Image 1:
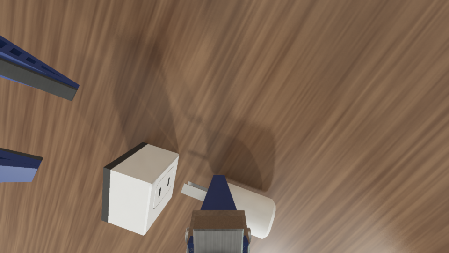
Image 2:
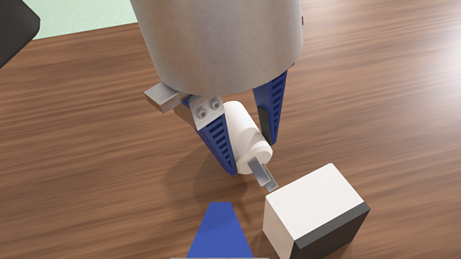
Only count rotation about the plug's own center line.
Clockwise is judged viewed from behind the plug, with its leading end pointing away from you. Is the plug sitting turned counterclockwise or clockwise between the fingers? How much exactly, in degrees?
Clockwise, 27°

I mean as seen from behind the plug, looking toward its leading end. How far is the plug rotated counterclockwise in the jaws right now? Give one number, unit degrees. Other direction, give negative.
-27
